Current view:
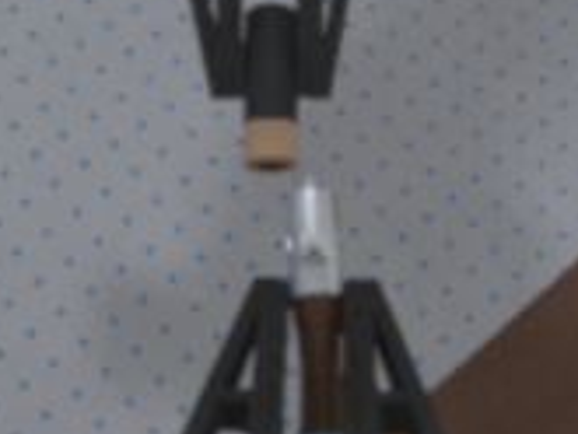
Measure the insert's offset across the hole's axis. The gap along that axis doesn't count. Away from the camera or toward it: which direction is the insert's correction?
Away from the camera.
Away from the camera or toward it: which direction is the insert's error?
Toward the camera.
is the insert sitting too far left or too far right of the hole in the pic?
too far right
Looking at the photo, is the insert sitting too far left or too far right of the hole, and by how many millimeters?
Too far right, 5 mm
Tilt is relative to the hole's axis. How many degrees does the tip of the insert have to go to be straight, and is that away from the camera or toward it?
5°, toward the camera
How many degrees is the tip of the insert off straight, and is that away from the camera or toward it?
5°, away from the camera
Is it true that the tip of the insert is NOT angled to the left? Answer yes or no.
no
